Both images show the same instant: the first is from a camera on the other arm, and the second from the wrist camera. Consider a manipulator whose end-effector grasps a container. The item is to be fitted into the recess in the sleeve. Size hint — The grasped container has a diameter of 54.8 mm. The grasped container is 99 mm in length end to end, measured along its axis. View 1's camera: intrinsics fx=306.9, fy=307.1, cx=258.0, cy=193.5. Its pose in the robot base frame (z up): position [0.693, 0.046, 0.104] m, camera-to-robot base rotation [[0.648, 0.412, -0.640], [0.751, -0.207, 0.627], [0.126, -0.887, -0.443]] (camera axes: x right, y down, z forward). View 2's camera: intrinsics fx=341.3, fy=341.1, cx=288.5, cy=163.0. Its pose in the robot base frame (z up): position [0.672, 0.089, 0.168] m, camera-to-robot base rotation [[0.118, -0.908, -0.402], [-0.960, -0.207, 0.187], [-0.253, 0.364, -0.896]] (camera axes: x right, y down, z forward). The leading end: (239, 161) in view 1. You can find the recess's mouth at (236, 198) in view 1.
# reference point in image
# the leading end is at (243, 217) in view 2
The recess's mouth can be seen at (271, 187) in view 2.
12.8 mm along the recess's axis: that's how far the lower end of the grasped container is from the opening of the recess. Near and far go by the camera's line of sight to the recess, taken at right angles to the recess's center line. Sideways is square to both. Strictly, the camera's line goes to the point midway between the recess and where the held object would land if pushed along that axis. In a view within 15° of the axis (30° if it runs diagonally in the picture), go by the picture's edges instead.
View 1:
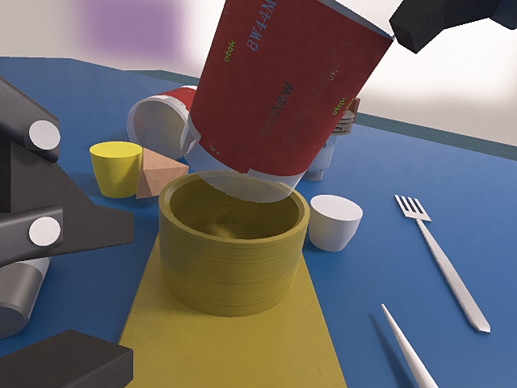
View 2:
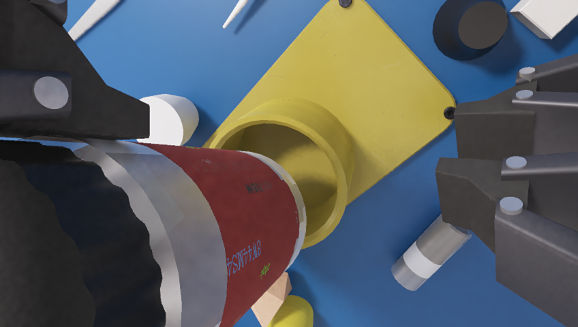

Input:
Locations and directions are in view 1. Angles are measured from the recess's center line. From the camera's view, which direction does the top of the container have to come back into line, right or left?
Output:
Left

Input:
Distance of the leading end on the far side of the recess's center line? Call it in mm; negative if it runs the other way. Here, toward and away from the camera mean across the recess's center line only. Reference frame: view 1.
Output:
12

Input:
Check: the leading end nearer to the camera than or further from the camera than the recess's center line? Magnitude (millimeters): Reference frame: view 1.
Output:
12 mm further

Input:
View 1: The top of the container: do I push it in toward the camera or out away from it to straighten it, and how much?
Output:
Out away from the camera, 13 degrees

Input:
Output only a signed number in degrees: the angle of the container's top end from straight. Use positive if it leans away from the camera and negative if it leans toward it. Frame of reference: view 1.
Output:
-13
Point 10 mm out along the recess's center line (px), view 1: (238, 178)
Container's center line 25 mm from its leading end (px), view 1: (262, 114)
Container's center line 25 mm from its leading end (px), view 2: (213, 228)
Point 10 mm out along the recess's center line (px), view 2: (264, 198)
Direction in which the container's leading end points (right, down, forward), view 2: [0.28, 0.00, 0.96]
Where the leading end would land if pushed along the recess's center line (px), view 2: (253, 203)
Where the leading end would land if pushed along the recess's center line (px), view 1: (236, 186)

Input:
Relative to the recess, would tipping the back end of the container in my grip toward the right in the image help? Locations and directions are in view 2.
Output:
Yes

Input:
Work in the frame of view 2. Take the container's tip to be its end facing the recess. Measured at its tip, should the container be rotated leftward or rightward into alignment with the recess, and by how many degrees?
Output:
Leftward, 13°
